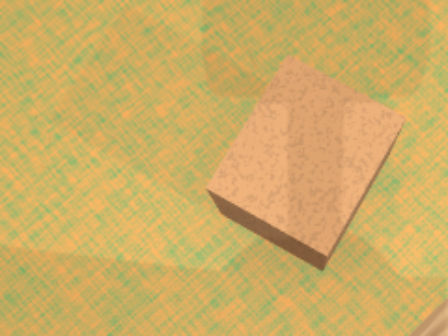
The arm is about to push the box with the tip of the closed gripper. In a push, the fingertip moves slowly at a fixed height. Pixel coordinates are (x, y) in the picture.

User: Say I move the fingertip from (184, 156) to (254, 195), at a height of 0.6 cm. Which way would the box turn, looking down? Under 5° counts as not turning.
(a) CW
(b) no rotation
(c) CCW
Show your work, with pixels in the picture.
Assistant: In the picture, it goes mostly right.
The center of mass is at (306, 169). Projected to the push's height, it's at (306, 181).
The push's line passes below the center of mass.
Pushing right, below the center of mass, turns it counterclockwise.
Answer: c
